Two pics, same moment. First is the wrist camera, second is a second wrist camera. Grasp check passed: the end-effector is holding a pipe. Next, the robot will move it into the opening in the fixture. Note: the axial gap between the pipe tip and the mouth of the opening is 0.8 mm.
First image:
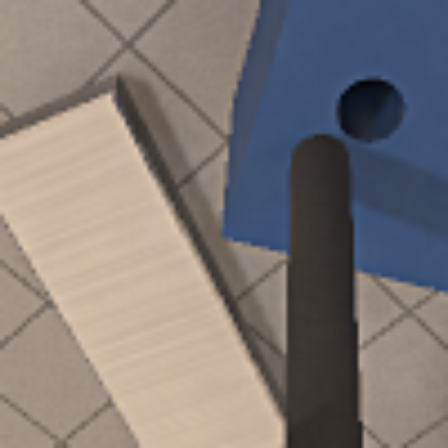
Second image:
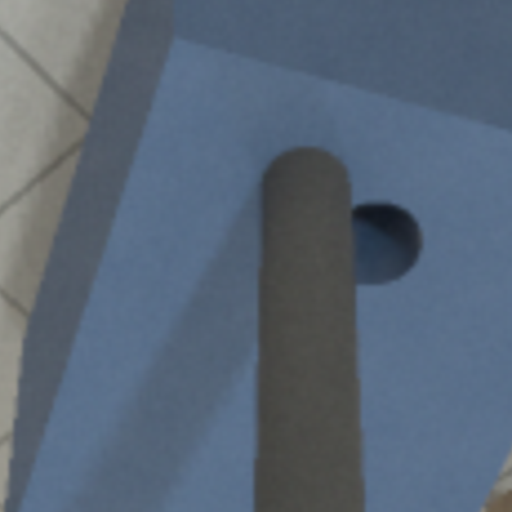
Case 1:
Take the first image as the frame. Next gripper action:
Tilt the pipe's tail end 2° to the near side, pivoting on its leading end. Shift the pipe 6 mm right and 5 mm to the near side. Then slide it straight in.
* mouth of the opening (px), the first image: (370, 110)
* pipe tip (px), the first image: (320, 161)
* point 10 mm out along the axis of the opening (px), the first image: (374, 152)
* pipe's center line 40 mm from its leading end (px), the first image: (322, 380)
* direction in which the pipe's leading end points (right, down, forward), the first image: [0.07, -0.65, 0.76]
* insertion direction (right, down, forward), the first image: [0.07, -0.62, 0.78]
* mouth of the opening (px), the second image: (374, 244)
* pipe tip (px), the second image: (305, 186)
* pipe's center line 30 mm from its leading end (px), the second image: (308, 419)
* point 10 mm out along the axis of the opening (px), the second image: (383, 316)
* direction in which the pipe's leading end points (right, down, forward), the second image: [0.07, -0.65, 0.76]
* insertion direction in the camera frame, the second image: [0.03, -0.66, 0.75]
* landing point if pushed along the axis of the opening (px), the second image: (305, 181)
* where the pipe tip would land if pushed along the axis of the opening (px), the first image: (320, 158)
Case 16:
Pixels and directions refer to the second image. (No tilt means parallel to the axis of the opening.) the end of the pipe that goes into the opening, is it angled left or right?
right
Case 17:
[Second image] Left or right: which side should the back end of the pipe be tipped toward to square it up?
Right
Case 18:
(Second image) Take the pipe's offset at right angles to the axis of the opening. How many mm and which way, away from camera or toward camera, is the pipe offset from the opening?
6 mm toward the camera.
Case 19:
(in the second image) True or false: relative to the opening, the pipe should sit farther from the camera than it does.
True
